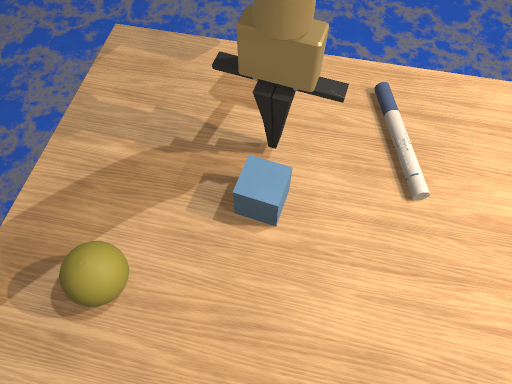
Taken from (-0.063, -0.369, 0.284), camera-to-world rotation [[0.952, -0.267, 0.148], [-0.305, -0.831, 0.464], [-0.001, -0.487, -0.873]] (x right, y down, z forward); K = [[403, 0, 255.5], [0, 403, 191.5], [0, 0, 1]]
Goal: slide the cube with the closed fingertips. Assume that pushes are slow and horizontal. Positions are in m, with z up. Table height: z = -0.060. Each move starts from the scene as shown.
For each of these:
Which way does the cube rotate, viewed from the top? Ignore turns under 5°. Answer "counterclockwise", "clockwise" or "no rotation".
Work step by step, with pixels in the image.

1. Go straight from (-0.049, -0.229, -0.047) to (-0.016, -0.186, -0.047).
Center of mass: (262, 191)
Path: (223, 238) to (244, 188)
Looking along the push, its line passes 0.019 m left of the center of mass.
Pushing on the left turns it clockwise.
Answer: clockwise

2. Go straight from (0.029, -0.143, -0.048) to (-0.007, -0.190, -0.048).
Center of mass: (262, 191)
Path: (274, 141) to (255, 190)
Looking along the push, its line passes 0.008 m right of the center of mass.
Pushing on the right turns it counterclockwise.
Answer: counterclockwise

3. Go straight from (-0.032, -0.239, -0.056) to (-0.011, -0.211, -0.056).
Center of mass: (262, 191)
Path: (244, 246) to (257, 213)
The line of the push goes through the center of mass.
That leaves almost no lever to turn it.
Answer: no rotation

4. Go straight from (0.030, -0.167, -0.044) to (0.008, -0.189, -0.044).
Center of mass: (262, 191)
Path: (283, 158) to (269, 182)
The line of the push goes through the center of mass.
That leaves almost no lever to turn it.
Answer: no rotation

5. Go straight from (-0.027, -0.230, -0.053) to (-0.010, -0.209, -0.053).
Center of mass: (262, 191)
Path: (247, 235) to (257, 210)
The line of the push goes through the center of mass.
That leaves almost no lever to turn it.
Answer: no rotation

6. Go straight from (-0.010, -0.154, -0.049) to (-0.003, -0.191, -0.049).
Center of mass: (262, 191)
Path: (241, 160) to (258, 189)
The line of the push goes through the center of mass.
That leaves almost no lever to turn it.
Answer: no rotation

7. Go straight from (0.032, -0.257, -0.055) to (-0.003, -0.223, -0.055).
Center of mass: (262, 191)
Path: (319, 243) to (270, 221)
Looking along the push, its line passes 0.018 m left of the center of mass.
Pushing on the left turns it clockwise.
Answer: clockwise

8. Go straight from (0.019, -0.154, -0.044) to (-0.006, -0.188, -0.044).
Center of mass: (262, 191)
Path: (269, 150) to (255, 185)
Looking along the push, its line passes 0.010 m right of the center of mass.
Pushing on the right turns it counterclockwise.
Answer: counterclockwise
